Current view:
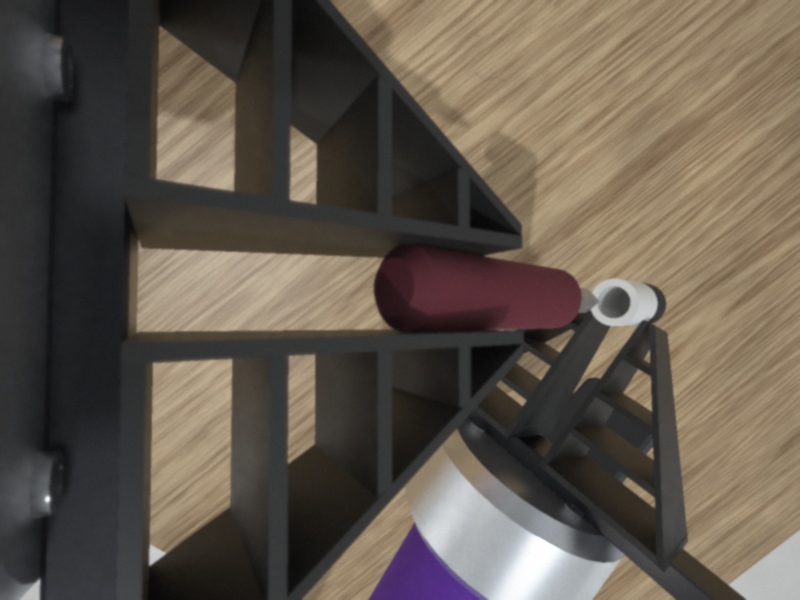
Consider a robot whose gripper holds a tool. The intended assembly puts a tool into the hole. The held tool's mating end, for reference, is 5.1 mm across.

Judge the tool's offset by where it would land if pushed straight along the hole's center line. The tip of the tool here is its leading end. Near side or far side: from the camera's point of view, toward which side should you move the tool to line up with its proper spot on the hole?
Far side

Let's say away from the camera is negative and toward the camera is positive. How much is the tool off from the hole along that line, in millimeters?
+2.3 mm

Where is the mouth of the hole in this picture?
x=613, y=302

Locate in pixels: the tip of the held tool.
x=597, y=301

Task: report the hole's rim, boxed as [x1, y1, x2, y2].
[597, 286, 630, 318]

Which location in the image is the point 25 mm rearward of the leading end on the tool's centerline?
x=542, y=297

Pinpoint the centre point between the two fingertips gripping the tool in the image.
x=486, y=292

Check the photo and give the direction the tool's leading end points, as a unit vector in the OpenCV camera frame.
[0.70, 0.03, 0.71]

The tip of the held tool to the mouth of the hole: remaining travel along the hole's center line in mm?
15.8 mm

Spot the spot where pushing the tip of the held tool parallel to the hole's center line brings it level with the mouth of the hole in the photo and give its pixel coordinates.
x=623, y=302

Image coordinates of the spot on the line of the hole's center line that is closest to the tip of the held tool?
x=587, y=300

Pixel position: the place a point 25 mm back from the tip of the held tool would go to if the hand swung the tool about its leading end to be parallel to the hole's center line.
x=542, y=298
